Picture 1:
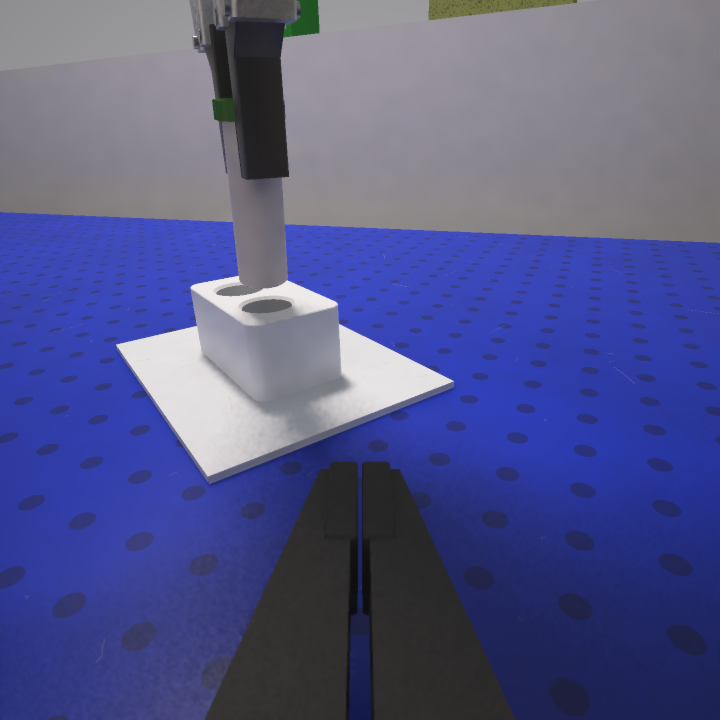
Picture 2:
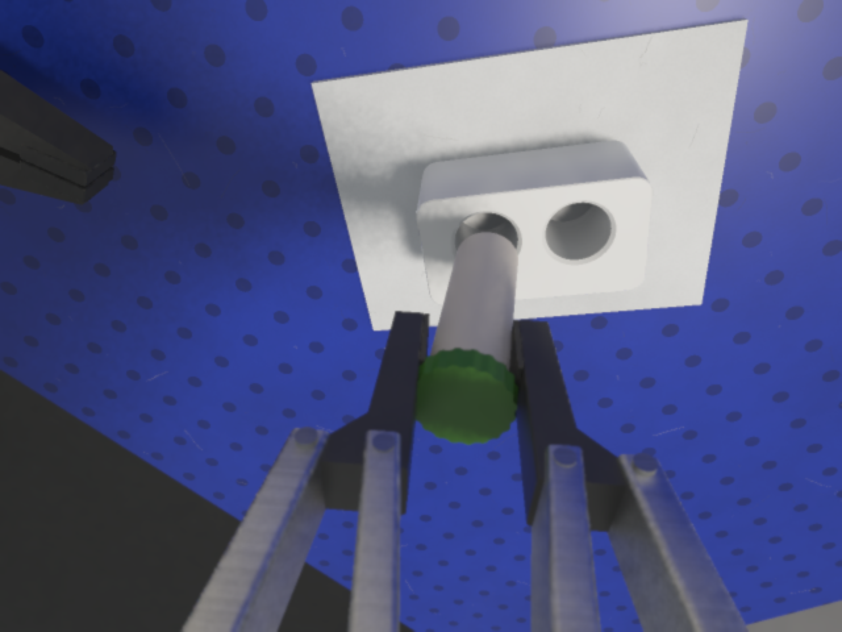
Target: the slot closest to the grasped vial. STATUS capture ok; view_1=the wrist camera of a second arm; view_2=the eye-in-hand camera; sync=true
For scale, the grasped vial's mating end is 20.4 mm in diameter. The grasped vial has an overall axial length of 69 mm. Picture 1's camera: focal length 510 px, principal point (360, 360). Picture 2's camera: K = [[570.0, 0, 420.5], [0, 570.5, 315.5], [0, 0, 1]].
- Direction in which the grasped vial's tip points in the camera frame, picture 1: [-0.01, 0.86, 0.50]
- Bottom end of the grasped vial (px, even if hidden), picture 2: (487, 258)
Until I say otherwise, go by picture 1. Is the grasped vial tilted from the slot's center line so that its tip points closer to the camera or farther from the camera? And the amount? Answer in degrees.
Farther, 6°
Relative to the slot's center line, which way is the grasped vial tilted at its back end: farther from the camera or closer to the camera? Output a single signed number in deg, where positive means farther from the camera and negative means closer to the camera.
-6
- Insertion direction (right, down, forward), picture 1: [0.03, 0.91, 0.41]
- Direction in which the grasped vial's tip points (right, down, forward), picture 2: [0.18, -0.58, 0.79]
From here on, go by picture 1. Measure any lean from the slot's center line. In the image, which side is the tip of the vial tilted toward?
Left
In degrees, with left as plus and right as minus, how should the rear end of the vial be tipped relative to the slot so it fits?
+2°
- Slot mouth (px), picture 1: (266, 304)
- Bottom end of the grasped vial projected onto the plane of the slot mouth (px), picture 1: (266, 304)
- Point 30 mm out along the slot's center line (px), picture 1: (258, 234)
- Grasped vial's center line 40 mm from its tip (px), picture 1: (255, 182)
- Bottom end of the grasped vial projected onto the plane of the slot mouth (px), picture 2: (486, 243)
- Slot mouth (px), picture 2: (486, 243)
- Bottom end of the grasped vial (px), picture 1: (263, 280)
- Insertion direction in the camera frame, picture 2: [0.07, -0.59, 0.80]
